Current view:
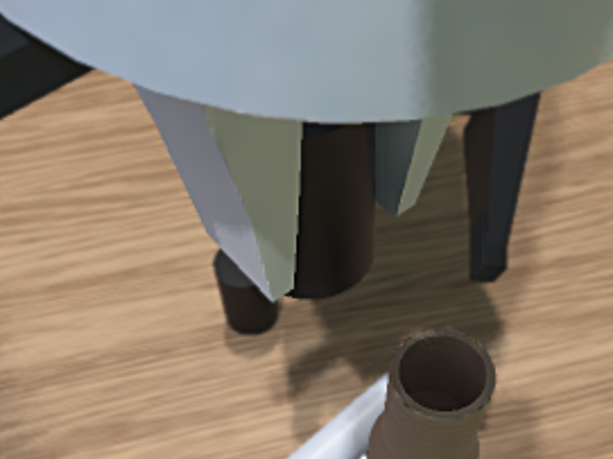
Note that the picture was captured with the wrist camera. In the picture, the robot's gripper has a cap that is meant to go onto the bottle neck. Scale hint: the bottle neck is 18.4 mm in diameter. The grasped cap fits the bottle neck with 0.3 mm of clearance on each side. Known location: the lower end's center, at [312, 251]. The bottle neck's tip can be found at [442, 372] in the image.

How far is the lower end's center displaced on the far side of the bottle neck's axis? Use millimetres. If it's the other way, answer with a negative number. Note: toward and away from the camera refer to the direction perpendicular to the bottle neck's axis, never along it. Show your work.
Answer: Lower end at [312, 251], bottle neck at [442, 372]
Gap along the axis ≈ 1.0 mm
Pushed straight on, it lands at [312, 255]
Its miss has a component of 107.6 px away from the camera
Scale that way ≈ 4.64 px/mm
Offset = 107.6 / 4.64 = 23.2 mm
Final answer: 23.2
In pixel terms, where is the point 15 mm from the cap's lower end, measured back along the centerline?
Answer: [305, 183]
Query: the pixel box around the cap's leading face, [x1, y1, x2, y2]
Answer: [249, 206, 374, 300]
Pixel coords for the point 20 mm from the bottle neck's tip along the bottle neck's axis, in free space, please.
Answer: [461, 298]
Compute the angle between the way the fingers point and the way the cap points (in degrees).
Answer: 9
